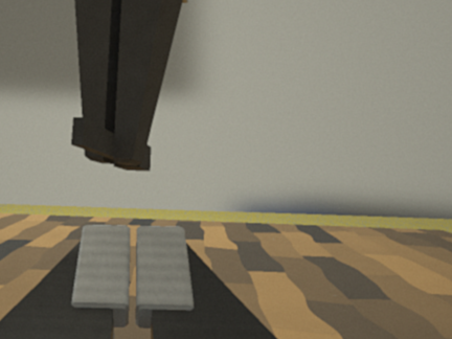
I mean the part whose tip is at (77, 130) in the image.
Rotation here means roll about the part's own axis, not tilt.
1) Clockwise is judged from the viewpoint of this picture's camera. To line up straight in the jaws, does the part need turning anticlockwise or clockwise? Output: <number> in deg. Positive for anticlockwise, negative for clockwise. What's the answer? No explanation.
-2
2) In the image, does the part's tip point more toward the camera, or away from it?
Toward
